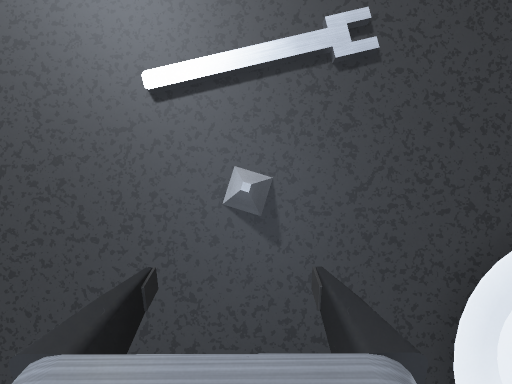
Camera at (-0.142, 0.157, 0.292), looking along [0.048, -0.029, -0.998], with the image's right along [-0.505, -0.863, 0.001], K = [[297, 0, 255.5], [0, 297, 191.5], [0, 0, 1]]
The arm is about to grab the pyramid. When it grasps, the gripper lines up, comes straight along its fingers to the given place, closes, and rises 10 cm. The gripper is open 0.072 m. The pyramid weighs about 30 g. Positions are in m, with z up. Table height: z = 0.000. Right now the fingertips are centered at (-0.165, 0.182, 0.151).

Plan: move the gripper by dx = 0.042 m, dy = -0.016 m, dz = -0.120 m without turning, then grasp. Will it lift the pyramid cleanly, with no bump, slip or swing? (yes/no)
yes
